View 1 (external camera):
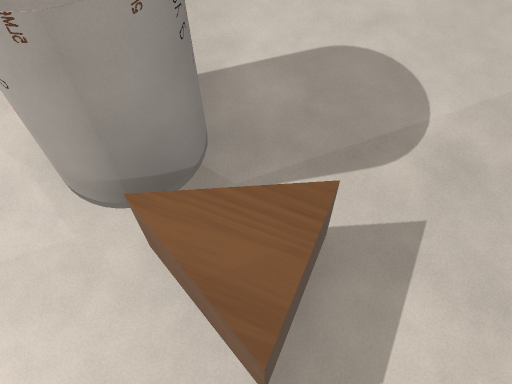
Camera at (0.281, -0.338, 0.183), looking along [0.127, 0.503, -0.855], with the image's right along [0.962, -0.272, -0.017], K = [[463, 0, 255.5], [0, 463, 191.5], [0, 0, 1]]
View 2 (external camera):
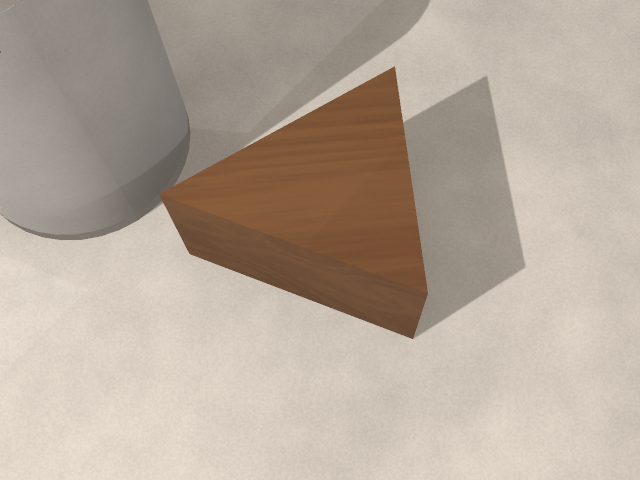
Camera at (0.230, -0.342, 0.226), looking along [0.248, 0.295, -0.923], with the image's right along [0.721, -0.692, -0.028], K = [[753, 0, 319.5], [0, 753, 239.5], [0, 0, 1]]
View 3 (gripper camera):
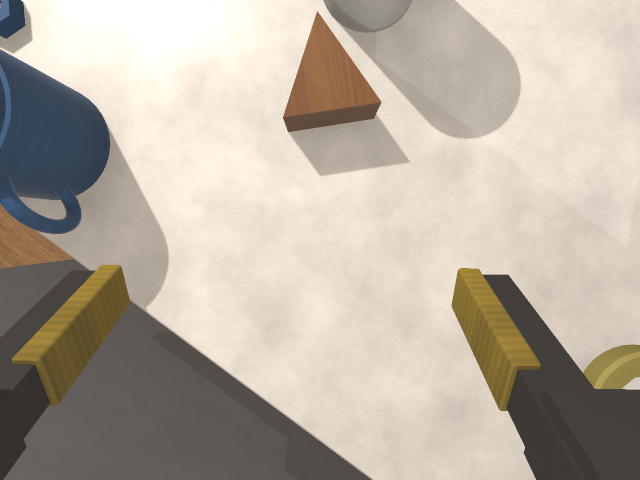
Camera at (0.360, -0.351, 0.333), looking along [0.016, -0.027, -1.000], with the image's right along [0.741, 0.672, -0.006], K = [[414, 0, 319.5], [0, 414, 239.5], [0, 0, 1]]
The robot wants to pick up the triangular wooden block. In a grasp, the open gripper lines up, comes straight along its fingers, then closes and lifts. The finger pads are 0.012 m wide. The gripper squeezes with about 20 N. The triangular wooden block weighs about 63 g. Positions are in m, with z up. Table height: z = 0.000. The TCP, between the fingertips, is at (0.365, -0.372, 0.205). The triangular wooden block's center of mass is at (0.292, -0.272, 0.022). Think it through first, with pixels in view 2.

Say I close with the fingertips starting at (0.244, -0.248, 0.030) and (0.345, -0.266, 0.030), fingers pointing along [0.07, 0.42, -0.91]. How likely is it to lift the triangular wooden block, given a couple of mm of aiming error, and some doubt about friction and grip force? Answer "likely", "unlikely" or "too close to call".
Open fingertips: (146, 255) and (435, 80)
Their height above the table: 0.030 m
Way in: clear.
The fingers overlap it by 0.018 m from their tips.
Width at the pads: 0.075 m
Once gripped, the pads press on it about 15° from head-on.
Weight: about 63 g
Center of mass: (328, 213)
The pads can hold that.
Answer: likely
